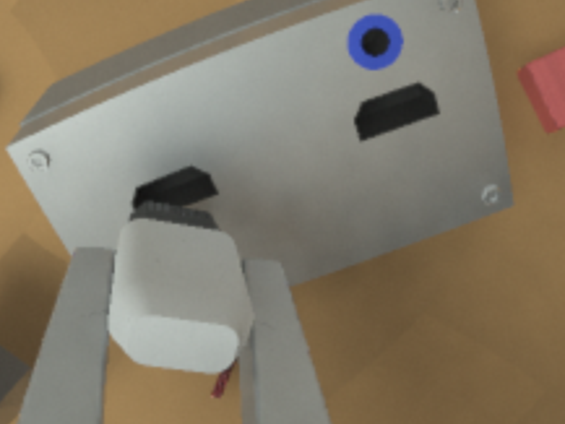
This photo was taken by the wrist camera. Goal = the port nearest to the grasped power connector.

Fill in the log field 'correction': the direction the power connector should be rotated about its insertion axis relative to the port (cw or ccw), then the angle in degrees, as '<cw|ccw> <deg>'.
ccw 35.3

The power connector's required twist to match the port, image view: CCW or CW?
CCW

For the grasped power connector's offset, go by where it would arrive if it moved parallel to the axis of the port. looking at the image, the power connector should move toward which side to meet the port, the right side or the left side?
the left side

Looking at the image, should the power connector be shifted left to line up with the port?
Yes

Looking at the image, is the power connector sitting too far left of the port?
No

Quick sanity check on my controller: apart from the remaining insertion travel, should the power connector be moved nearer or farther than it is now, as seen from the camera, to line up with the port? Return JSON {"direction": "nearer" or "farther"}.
{"direction": "nearer"}

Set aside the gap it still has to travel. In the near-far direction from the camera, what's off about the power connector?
It's too far from the camera.

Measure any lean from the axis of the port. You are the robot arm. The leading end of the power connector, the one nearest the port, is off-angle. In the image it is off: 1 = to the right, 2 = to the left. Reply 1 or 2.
2

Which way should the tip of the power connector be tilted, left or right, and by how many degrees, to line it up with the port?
Right, 3.3 degrees

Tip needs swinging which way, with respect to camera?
Toward the camera.

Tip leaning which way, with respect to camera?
Away from the camera.
